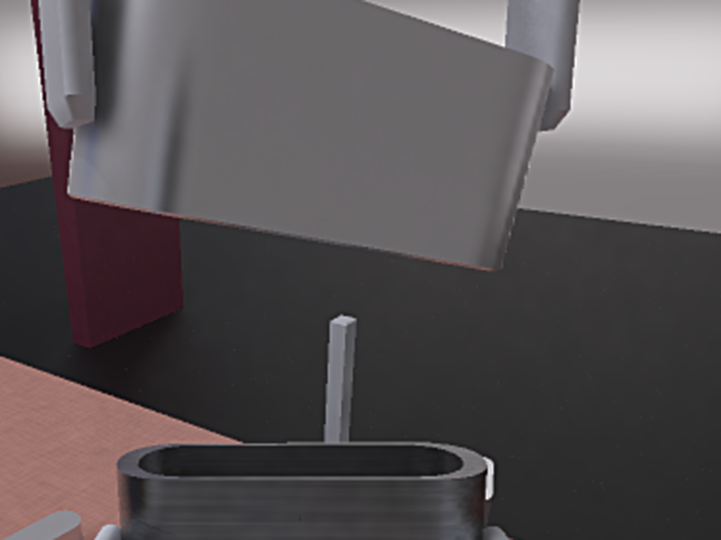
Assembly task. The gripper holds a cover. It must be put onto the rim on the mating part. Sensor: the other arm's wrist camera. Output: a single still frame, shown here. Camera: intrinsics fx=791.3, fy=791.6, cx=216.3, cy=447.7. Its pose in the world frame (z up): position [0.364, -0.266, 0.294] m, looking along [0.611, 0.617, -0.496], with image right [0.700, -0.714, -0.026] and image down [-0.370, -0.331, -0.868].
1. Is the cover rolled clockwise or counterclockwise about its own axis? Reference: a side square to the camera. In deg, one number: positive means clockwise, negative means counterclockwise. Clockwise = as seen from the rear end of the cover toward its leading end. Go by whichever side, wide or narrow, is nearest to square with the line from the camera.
-29
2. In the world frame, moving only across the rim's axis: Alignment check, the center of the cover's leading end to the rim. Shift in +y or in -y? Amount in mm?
+y, 3.4 mm
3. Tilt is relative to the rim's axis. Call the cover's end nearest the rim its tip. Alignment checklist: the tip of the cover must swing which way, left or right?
right
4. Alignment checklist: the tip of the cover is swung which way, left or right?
left
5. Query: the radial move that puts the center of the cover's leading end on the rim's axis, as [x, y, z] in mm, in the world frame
[4.3, 3.4, -1.3]
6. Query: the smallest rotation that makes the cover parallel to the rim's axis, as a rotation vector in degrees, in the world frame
[-8, -7, 3]
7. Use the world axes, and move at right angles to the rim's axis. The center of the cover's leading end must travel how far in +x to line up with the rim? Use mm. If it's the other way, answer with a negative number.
4.3
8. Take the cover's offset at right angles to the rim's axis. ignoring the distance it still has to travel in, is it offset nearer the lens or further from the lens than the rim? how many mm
nearer the lens, 5.6 mm
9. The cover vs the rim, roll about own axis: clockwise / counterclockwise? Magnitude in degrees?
counterclockwise, 27°
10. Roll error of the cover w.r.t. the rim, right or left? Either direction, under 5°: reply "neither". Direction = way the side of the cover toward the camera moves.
right
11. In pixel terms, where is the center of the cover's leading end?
[297, 236]
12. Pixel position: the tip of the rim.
[297, 459]
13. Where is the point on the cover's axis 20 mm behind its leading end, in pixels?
[333, 56]
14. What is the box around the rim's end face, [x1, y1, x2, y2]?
[116, 442, 486, 479]
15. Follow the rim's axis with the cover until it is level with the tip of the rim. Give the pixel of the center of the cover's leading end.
[297, 472]
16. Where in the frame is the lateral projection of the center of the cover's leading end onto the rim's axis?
[298, 235]
